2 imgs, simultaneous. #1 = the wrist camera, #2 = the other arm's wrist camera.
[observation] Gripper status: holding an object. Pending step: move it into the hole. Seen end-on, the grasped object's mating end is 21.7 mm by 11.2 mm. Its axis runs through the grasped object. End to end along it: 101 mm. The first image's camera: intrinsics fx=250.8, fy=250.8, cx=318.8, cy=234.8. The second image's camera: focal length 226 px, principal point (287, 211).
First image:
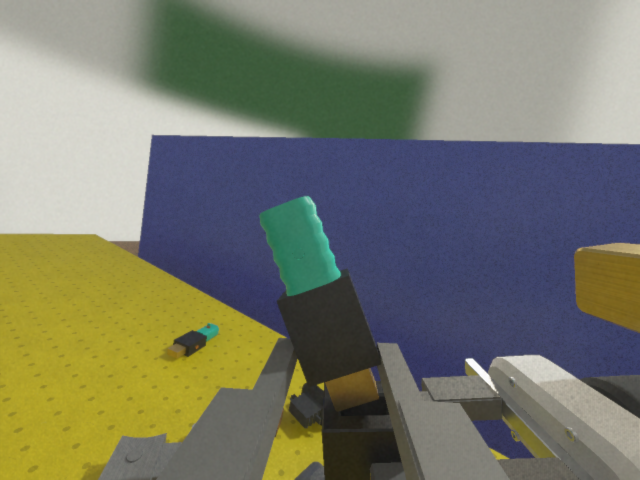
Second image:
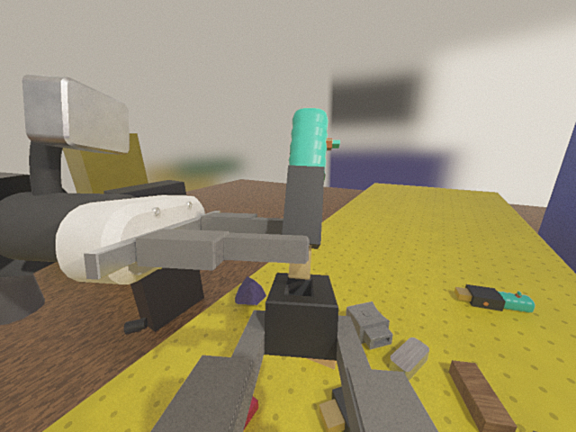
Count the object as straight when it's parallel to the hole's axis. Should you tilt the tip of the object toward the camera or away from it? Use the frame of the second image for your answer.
away
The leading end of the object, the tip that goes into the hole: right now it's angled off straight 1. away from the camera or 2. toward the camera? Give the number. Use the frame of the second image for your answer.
2
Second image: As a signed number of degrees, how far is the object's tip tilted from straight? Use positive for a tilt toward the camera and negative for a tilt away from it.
+17°
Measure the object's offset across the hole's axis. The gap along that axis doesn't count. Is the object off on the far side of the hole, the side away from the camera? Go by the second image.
Yes
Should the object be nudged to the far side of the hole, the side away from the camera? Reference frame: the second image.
No
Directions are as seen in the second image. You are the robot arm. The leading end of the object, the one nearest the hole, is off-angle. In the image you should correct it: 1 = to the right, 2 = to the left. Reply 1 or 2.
1
